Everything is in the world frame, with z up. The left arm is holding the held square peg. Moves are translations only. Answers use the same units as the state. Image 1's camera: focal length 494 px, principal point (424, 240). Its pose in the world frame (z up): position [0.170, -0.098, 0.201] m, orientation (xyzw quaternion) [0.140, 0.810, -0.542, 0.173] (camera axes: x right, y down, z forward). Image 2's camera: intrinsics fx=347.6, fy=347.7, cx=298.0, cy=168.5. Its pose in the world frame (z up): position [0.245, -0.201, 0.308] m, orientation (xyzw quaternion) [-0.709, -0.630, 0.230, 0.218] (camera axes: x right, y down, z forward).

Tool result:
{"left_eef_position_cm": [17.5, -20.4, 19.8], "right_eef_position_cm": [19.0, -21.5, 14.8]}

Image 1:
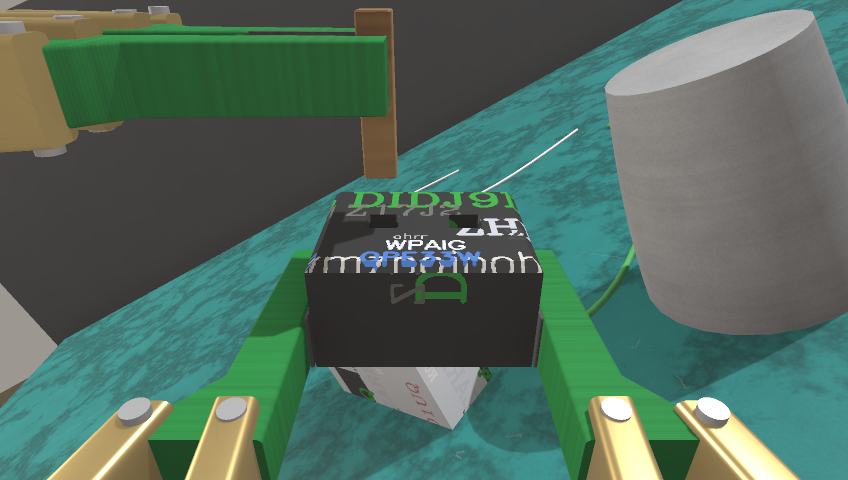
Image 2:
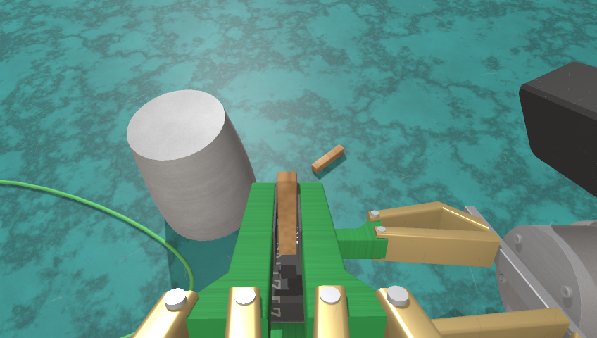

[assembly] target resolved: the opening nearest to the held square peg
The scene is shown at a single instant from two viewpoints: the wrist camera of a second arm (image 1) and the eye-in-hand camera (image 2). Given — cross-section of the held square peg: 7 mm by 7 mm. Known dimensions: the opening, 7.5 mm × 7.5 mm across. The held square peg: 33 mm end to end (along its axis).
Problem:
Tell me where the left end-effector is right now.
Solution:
[17.5, -20.4, 19.8]
